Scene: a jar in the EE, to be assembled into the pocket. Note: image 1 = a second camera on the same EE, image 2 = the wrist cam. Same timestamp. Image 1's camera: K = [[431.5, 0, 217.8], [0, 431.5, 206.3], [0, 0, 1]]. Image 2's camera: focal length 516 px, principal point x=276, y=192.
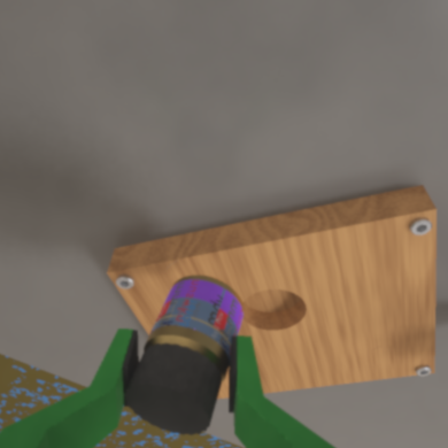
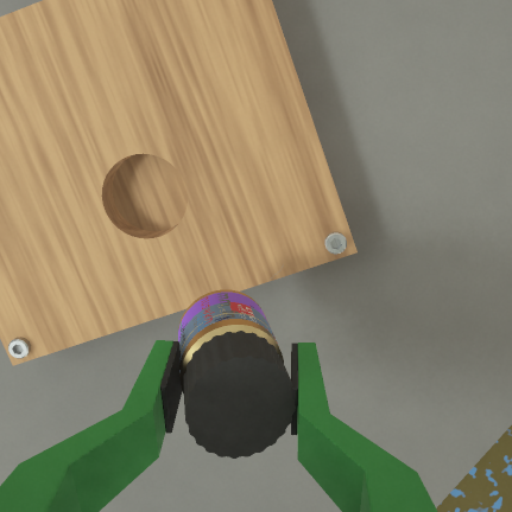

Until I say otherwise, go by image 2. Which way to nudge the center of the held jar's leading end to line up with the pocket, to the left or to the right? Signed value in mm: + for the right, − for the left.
-26.8

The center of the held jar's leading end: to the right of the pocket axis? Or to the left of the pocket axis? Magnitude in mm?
26.8 mm right

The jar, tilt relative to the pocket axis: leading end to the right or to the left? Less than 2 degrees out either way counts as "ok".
left

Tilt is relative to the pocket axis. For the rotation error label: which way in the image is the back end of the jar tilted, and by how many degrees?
Right, 13°

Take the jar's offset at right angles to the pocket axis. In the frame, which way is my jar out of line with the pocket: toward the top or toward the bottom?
bottom

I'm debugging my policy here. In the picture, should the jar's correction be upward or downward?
Upward
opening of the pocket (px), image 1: x=273, y=310
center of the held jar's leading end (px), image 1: x=208, y=297
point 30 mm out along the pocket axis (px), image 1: x=278, y=378
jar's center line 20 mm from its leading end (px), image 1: x=189, y=349
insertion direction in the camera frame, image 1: [0.03, -0.63, 0.78]
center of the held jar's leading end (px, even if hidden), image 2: x=222, y=328
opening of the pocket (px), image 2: x=144, y=196
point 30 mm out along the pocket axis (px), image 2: x=112, y=217
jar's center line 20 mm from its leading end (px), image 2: x=230, y=363
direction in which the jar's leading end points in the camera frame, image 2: [-0.21, -0.18, 0.96]
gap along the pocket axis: 22.4 mm
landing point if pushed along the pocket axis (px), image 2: x=231, y=299
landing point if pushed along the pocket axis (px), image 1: x=211, y=249
